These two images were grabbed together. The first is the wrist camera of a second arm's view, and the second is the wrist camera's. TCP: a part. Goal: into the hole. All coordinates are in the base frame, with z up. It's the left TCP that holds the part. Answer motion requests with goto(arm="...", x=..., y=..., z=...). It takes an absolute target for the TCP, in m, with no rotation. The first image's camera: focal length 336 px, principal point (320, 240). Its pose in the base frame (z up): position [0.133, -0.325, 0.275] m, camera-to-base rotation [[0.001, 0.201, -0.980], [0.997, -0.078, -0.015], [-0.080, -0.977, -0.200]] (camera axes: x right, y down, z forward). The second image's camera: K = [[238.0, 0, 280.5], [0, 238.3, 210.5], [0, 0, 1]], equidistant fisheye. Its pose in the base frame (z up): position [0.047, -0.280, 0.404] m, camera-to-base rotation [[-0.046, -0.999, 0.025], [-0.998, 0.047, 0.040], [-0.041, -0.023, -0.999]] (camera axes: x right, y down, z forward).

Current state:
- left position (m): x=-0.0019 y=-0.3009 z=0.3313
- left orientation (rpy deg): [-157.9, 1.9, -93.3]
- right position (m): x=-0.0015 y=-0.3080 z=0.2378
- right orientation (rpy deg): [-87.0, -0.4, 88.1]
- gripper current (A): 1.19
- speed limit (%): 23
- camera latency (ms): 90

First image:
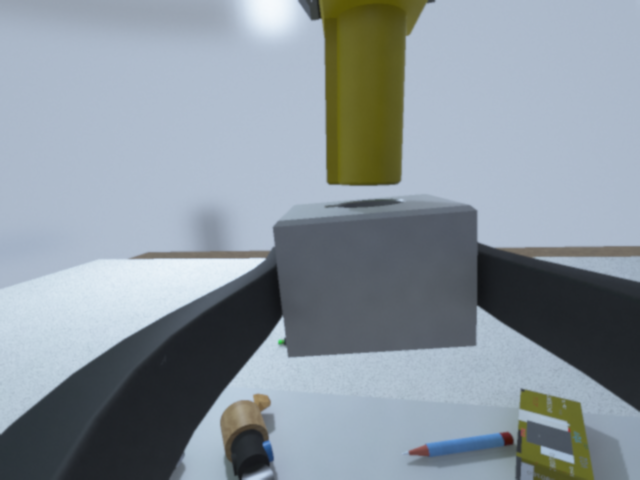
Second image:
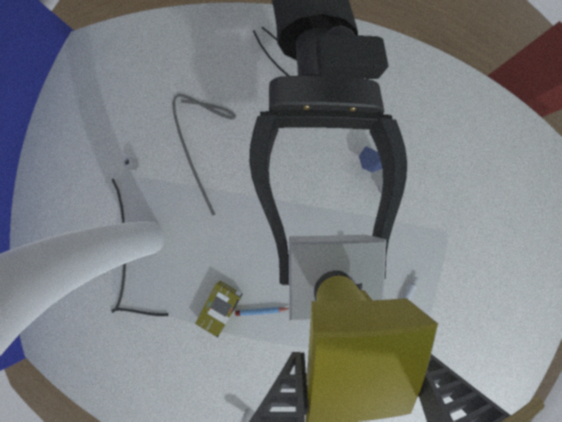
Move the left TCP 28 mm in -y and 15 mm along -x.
goto(arm="left", x=-0.0169, y=-0.3289, z=0.3313)
